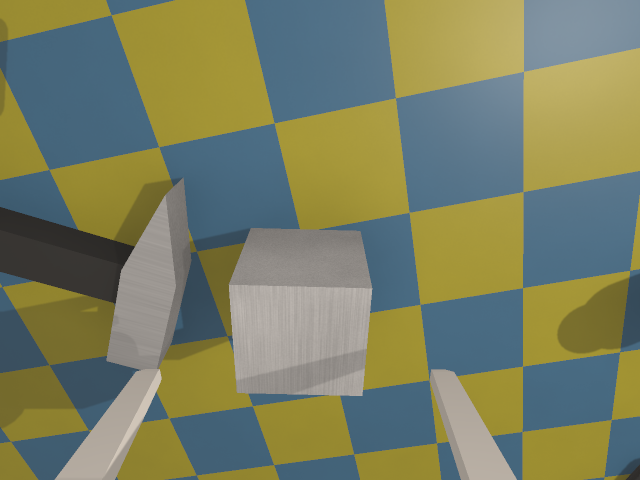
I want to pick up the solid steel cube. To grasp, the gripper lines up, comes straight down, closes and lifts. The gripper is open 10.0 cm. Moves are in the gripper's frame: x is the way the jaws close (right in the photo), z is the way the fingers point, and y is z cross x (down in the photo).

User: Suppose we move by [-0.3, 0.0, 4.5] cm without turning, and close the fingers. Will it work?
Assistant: Yes.

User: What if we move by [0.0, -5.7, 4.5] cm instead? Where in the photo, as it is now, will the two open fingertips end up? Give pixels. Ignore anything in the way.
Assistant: [176, 189] and [419, 189]

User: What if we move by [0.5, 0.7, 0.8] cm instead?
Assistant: [183, 372] and [437, 373]

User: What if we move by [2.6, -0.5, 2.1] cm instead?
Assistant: [240, 328] and [485, 328]

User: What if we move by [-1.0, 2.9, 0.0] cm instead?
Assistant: [147, 429] and [397, 430]
